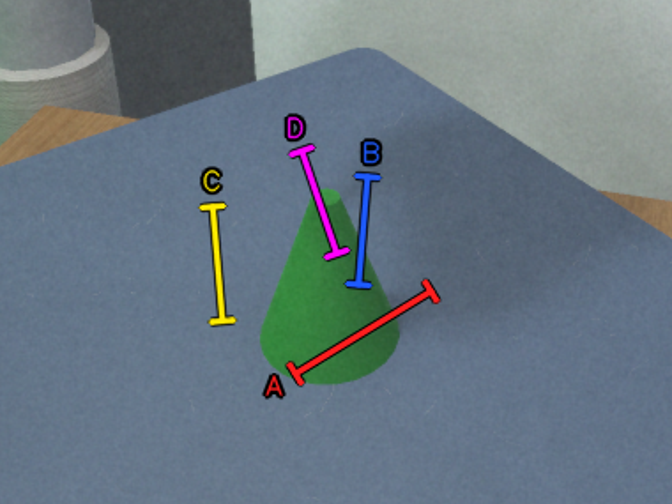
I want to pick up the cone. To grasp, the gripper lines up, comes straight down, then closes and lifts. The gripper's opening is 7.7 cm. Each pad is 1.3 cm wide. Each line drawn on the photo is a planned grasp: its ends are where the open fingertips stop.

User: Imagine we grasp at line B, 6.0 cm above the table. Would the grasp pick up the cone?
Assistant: No.
